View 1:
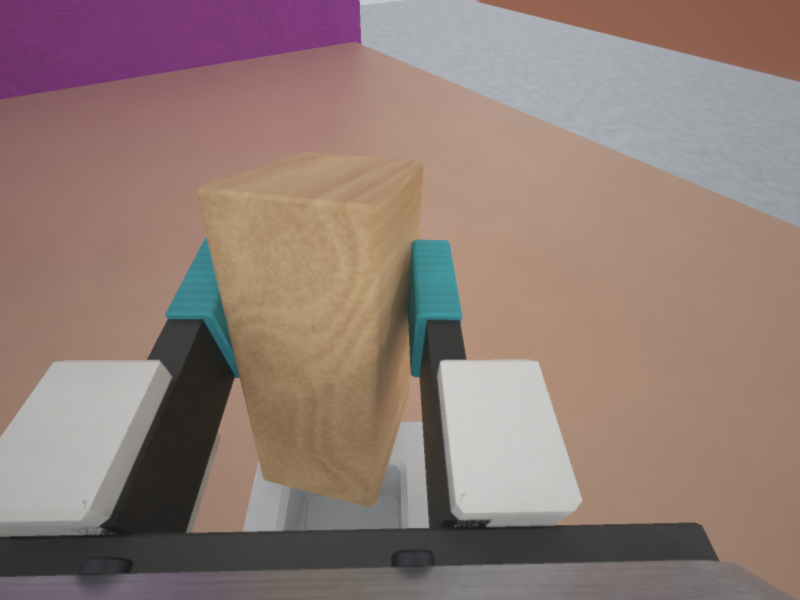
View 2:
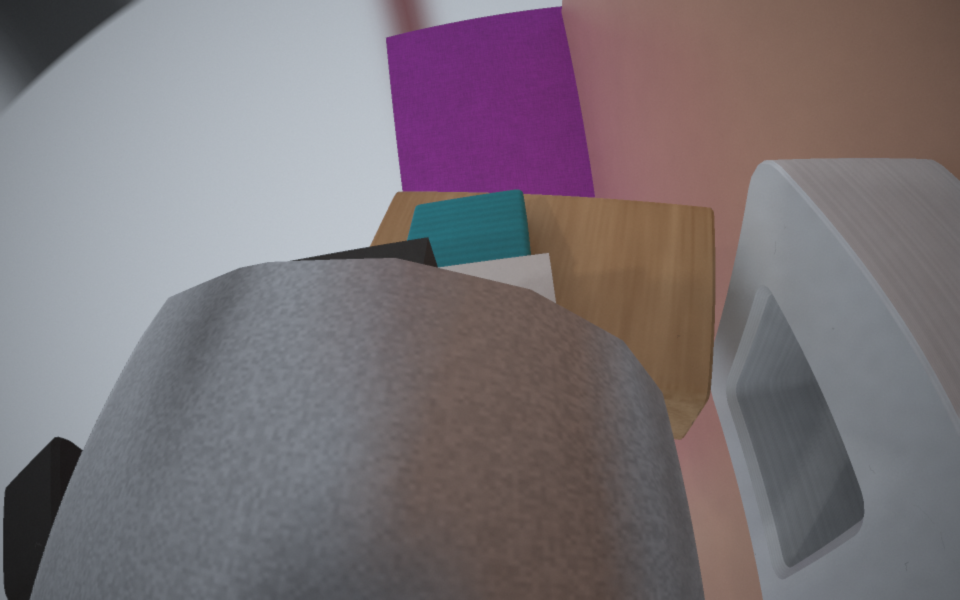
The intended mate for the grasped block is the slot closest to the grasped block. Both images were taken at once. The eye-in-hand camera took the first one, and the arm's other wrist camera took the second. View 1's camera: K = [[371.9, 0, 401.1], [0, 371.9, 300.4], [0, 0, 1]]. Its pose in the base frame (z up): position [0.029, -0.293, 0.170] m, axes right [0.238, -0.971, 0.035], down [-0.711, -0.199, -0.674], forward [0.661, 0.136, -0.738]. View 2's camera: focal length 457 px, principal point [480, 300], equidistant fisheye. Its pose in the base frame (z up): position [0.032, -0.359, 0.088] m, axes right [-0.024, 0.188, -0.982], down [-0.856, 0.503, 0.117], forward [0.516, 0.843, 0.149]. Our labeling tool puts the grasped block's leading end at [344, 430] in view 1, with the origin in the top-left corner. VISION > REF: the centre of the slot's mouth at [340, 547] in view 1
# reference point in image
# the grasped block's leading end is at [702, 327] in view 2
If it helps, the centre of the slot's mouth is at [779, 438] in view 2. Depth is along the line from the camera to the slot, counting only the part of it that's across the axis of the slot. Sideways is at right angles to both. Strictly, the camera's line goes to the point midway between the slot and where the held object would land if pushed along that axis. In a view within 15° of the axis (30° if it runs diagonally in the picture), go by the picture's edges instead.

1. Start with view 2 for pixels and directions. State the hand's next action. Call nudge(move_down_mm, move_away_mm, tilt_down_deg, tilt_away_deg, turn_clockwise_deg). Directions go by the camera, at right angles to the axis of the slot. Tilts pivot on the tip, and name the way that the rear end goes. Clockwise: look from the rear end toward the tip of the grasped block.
nudge(25.4, -17.1, 15, -9, -15)
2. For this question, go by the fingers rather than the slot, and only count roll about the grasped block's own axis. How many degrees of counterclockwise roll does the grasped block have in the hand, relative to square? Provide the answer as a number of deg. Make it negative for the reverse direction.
-14.9
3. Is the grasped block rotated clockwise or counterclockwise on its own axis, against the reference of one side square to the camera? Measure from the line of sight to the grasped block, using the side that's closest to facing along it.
Counterclockwise
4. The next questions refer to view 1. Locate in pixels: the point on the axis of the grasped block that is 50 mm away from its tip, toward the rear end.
[337, 294]
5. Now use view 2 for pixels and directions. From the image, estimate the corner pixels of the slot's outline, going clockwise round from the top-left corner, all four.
[762, 288], [861, 516], [777, 573], [726, 391]
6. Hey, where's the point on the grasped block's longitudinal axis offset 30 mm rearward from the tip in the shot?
[575, 312]
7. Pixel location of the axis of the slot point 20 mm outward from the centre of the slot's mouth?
[684, 457]
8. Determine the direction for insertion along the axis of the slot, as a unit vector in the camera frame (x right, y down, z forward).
[0.98, -0.12, -0.15]
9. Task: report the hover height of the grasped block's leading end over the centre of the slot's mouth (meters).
0.008 m
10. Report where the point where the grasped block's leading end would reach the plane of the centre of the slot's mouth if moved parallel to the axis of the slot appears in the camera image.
[732, 323]
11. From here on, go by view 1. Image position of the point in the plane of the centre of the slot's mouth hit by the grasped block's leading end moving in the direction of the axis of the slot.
[346, 439]
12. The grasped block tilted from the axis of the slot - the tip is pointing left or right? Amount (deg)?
Left, 6.6 deg
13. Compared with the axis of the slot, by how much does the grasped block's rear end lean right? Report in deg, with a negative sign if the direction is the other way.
+6.6
